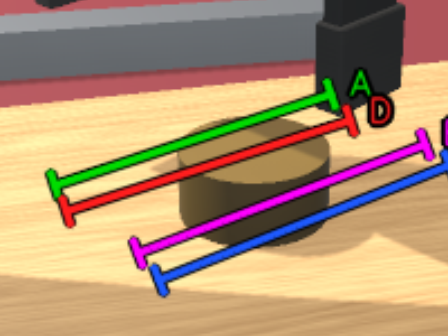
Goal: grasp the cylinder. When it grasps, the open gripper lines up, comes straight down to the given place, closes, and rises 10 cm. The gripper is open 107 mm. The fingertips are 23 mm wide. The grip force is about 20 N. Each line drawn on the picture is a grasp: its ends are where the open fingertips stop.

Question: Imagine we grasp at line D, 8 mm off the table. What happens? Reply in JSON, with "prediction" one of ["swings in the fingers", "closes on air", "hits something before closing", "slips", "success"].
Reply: {"prediction": "success"}
